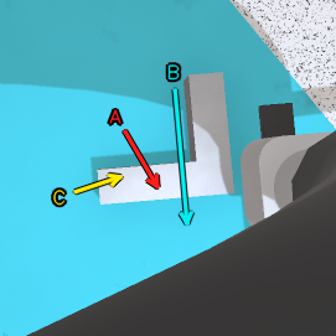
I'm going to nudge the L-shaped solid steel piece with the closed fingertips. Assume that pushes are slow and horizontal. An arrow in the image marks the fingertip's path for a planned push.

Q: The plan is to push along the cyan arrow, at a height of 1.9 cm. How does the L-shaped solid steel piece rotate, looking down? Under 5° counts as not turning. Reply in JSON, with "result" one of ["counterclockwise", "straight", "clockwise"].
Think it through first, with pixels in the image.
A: The push goes from (175, 90) to (187, 223).
In the image, it goes mostly down.
The center of mass is at (180, 155).
The push's line passes through the center of mass.
Pushing down, through the center of mass, slides it with almost no turn.
Answer: {"result": "straight"}
